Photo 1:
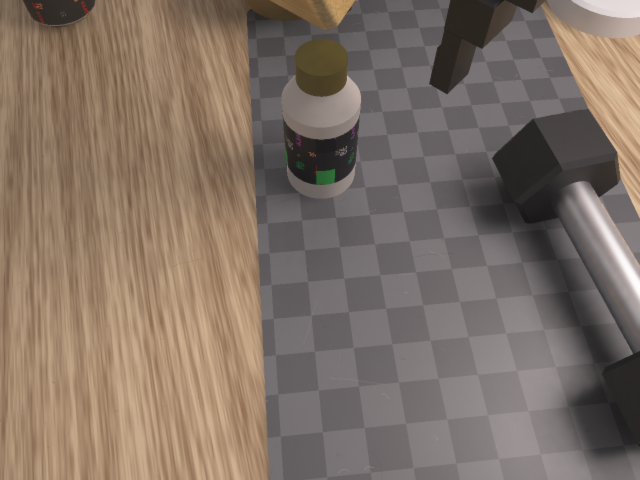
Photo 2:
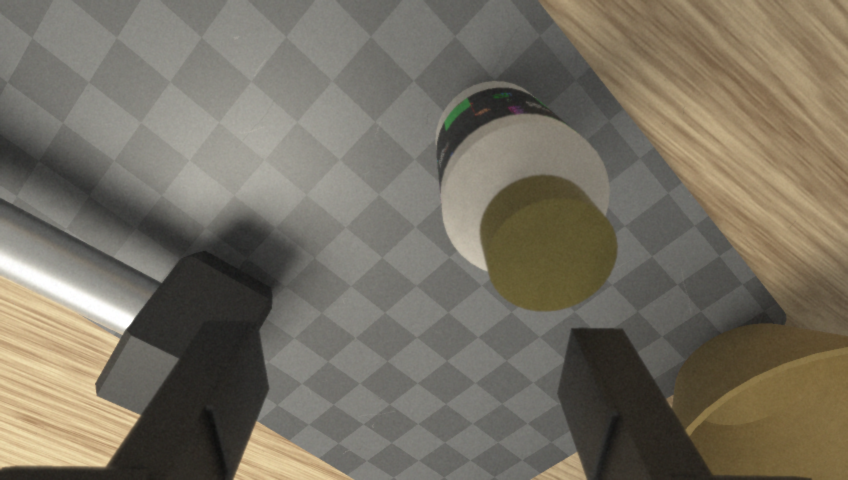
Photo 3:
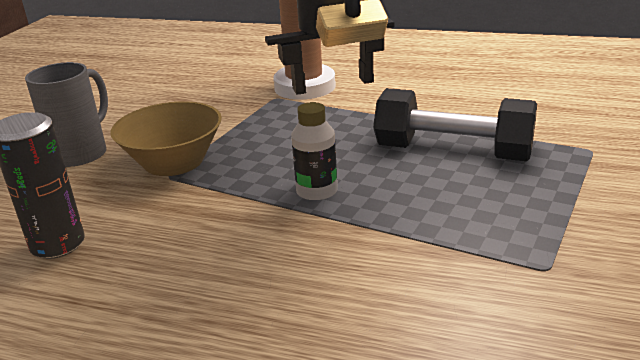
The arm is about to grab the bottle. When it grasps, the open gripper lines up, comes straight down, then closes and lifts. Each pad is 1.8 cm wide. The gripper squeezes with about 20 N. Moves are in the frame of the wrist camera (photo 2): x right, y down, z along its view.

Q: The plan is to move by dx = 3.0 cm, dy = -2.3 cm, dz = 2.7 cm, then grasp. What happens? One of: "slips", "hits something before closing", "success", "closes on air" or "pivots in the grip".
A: success

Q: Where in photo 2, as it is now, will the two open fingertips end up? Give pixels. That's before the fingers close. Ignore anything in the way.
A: (413, 243) and (646, 248)

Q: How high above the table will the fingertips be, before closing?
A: 7.5 cm
